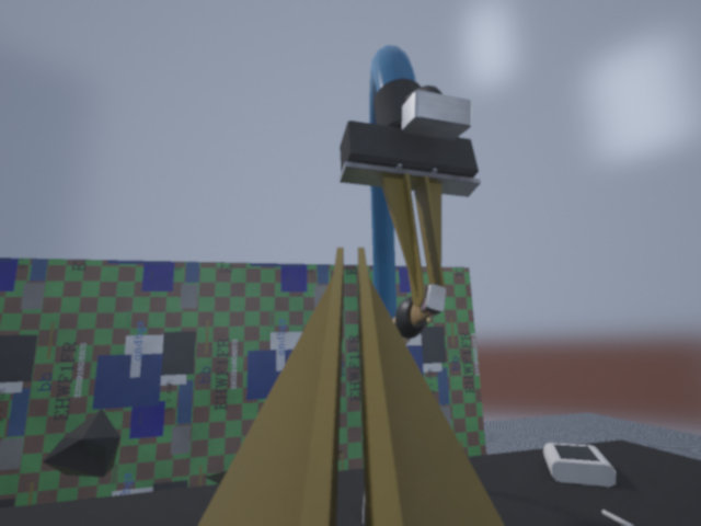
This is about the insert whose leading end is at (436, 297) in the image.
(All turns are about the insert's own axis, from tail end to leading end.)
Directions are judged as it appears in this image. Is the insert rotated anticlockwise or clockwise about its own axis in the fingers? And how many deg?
16° clockwise
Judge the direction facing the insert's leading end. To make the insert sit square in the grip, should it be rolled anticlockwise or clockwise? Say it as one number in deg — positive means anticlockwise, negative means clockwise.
16
